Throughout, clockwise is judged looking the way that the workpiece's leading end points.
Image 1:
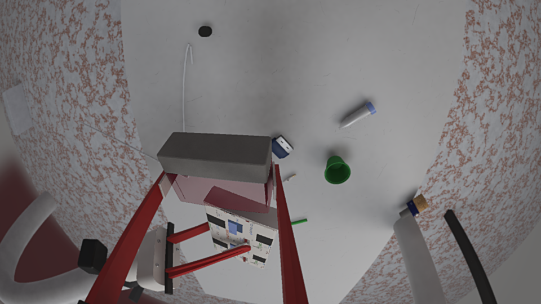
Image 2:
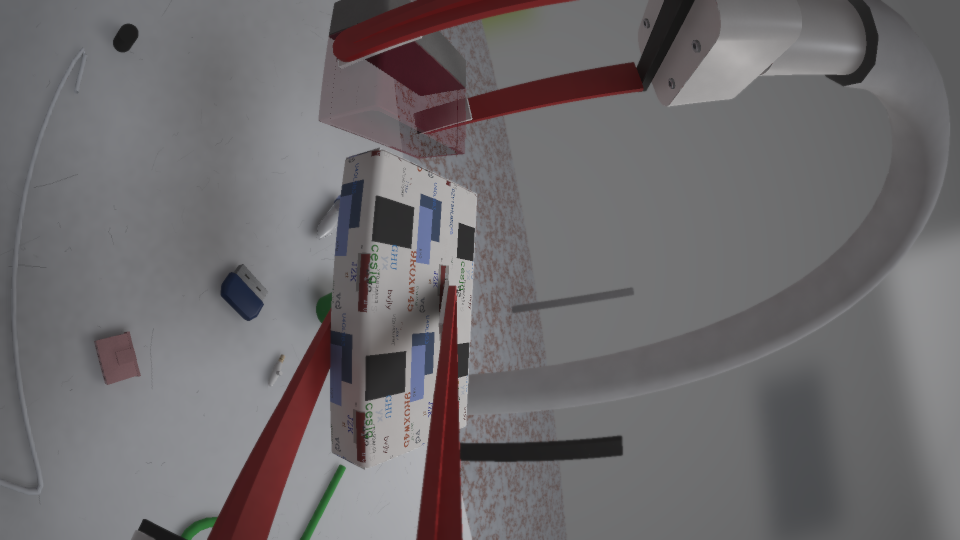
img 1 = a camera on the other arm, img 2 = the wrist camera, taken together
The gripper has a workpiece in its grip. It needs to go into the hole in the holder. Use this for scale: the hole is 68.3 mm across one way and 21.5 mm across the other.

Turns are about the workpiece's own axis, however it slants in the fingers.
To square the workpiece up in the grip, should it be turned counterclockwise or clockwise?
Clockwise
